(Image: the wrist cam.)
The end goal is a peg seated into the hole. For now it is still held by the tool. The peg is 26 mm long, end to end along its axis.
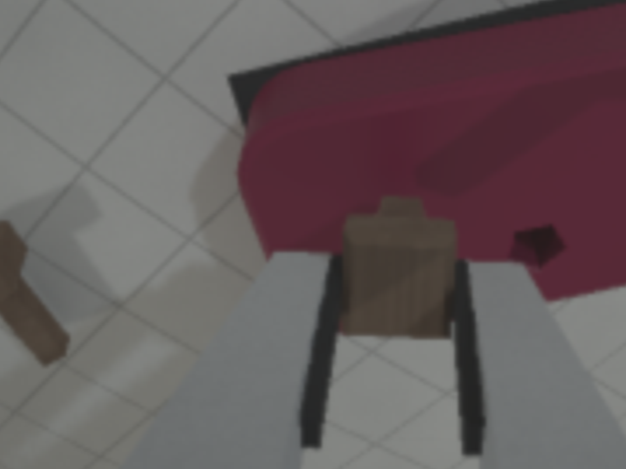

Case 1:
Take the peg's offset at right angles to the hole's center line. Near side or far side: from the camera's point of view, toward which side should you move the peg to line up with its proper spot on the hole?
Far side
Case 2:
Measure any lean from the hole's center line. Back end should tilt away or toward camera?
away
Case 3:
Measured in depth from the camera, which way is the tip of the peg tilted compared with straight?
Away from the camera
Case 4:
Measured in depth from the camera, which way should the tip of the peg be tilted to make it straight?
Toward the camera
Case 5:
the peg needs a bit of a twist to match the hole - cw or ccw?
ccw
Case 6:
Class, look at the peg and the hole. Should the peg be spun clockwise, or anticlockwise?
anticlockwise
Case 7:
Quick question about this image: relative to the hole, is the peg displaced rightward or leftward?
It's displaced leftward.
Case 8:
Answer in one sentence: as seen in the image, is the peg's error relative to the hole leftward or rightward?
Its error is leftward.
